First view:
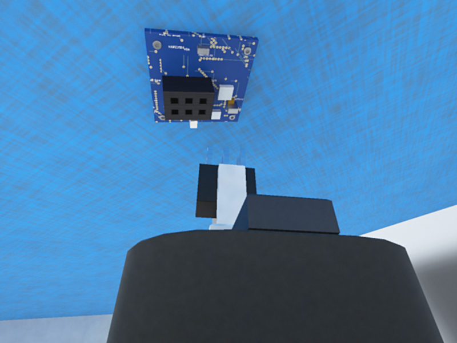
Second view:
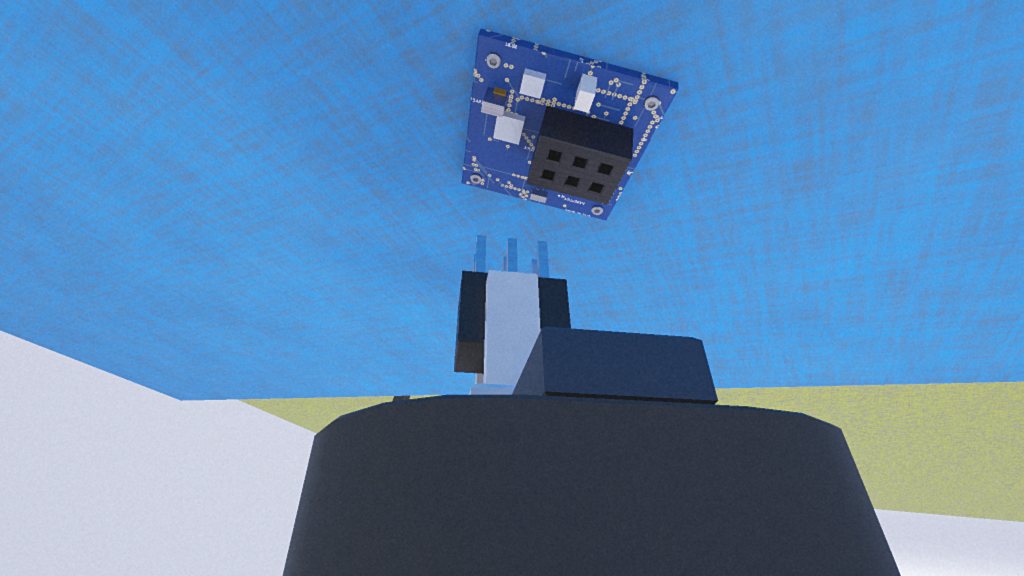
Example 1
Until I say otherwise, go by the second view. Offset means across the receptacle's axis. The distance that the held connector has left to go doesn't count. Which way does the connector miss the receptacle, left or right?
left
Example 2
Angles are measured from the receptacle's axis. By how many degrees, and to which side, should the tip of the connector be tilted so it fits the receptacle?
11° to the right
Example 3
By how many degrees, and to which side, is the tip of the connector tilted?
11° to the left
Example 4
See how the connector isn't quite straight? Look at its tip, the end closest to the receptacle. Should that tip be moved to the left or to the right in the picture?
Right
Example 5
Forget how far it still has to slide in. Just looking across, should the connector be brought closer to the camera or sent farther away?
farther away
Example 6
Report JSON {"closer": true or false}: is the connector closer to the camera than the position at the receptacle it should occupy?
{"closer": true}
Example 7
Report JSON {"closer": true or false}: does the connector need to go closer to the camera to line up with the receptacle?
{"closer": false}
